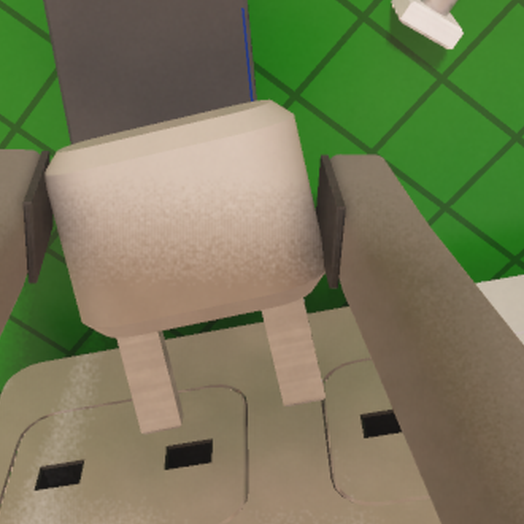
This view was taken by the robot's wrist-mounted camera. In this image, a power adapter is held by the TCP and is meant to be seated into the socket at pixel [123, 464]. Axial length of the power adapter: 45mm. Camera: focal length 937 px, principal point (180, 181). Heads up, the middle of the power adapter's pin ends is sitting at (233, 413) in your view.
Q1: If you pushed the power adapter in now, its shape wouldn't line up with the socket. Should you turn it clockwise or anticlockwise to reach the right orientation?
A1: Turn it clockwise.
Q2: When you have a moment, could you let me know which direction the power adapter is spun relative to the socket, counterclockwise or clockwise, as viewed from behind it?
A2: Counterclockwise
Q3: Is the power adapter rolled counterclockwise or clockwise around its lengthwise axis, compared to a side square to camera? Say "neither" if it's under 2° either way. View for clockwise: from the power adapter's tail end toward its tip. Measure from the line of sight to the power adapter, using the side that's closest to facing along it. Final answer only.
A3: Clockwise
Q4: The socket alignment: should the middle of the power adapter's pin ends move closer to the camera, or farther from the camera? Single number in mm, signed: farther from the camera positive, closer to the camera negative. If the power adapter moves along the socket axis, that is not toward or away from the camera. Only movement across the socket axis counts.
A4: 9
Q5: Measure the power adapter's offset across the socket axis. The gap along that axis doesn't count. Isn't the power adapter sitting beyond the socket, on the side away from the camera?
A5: No
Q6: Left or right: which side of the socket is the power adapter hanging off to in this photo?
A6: right
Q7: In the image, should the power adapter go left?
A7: Yes
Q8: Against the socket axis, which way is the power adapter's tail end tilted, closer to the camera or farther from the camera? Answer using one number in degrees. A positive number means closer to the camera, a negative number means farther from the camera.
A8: -16
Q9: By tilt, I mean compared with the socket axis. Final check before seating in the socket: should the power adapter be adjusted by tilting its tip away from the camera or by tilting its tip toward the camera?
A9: It should be adjusted by tilting its tip 16° away from the camera.
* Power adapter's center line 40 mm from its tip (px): (171, 159)
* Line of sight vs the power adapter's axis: 68°
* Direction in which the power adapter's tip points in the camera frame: [0.23, 0.96, 0.14]
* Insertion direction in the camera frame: [0.25, 0.87, 0.42]
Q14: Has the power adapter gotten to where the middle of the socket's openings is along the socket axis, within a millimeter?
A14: No
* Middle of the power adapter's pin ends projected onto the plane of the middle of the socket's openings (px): (247, 460)
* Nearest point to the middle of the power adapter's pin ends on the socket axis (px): (106, 419)
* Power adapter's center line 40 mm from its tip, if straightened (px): (165, 183)
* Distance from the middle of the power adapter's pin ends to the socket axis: 21 mm
